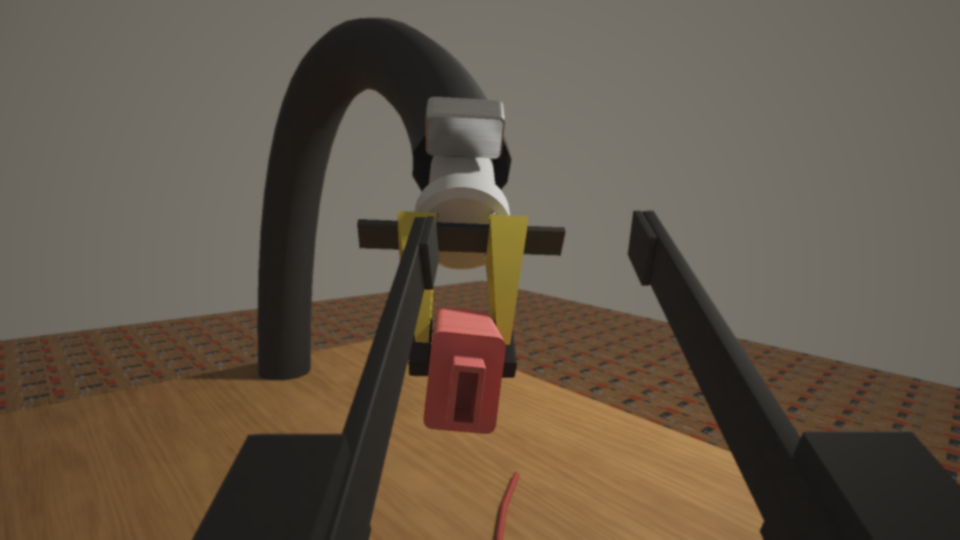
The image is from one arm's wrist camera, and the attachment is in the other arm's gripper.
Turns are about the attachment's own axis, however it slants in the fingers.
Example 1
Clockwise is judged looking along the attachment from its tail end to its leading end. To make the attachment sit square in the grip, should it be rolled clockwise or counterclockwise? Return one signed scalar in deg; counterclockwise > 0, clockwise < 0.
-4.6
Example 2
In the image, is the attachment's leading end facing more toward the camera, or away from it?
toward
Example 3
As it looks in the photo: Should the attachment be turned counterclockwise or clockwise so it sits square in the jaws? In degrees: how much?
4.6 deg counterclockwise
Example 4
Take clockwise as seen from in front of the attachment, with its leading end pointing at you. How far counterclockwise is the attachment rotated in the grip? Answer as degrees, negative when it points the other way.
-4.6
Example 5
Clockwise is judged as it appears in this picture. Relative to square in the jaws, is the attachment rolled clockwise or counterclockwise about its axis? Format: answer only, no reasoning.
clockwise
